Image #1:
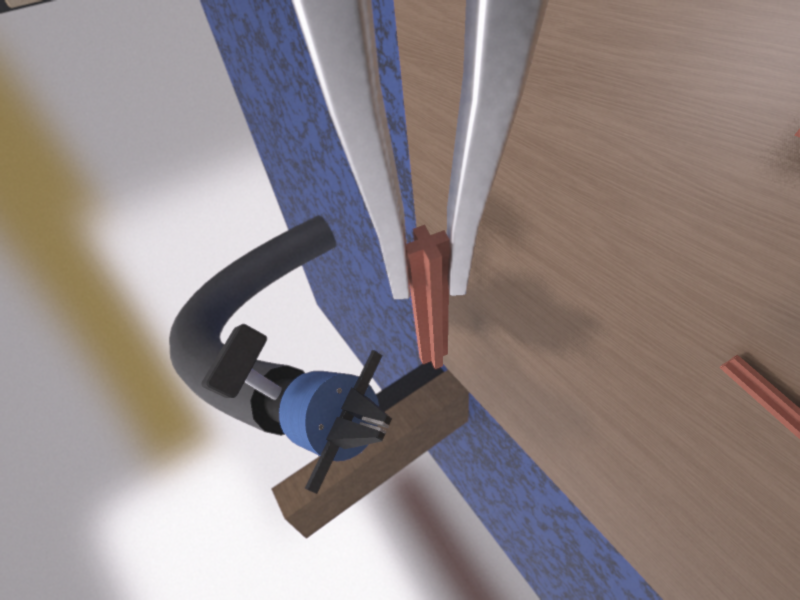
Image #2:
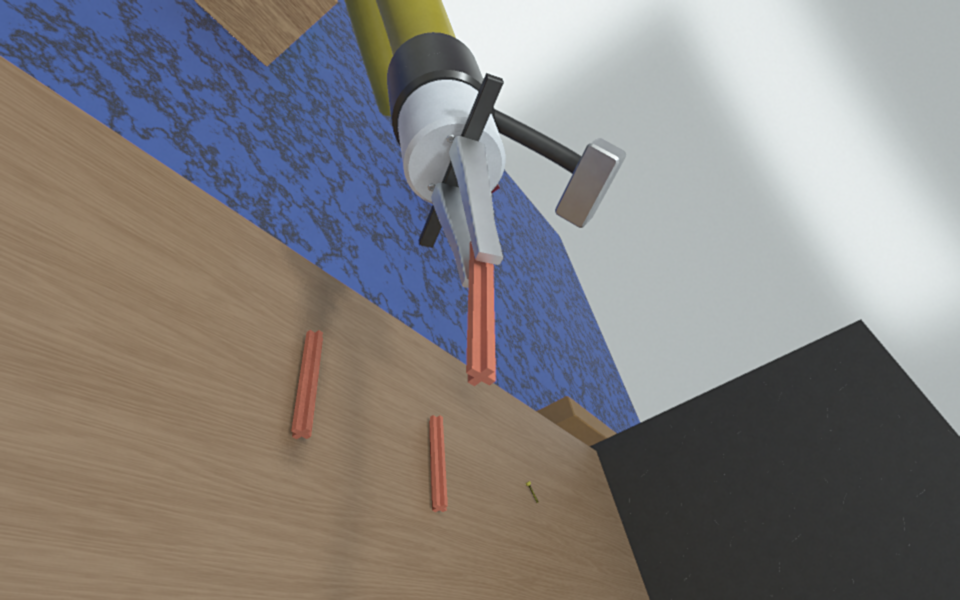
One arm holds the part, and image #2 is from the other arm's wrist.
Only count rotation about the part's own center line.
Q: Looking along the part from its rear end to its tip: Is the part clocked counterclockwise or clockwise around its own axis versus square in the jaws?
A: counterclockwise
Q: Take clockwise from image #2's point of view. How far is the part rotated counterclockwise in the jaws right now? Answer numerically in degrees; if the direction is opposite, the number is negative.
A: -18.4
